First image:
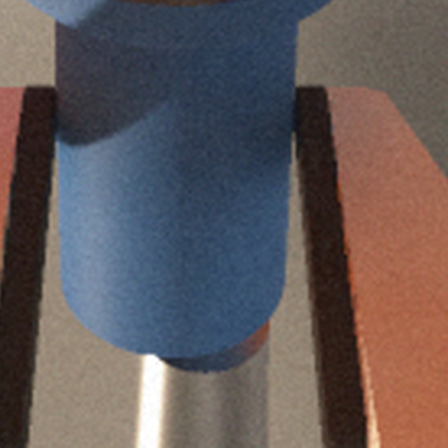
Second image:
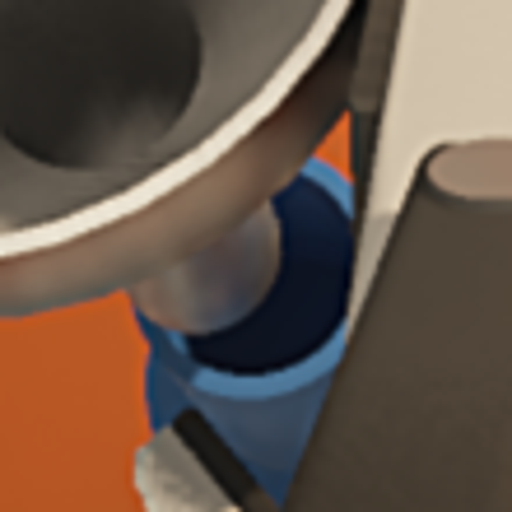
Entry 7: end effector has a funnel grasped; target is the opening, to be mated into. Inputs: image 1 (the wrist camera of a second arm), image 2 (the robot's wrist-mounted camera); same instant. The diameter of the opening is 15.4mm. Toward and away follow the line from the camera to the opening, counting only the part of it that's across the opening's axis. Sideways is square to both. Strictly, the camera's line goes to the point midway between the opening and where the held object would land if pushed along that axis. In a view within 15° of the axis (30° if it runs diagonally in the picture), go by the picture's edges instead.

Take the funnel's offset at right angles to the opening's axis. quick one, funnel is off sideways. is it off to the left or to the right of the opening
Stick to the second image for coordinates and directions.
to the left
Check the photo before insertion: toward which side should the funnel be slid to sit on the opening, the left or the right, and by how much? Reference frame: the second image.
The right, 2.7 mm
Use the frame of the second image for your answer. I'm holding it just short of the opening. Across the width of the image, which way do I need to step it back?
To the right.
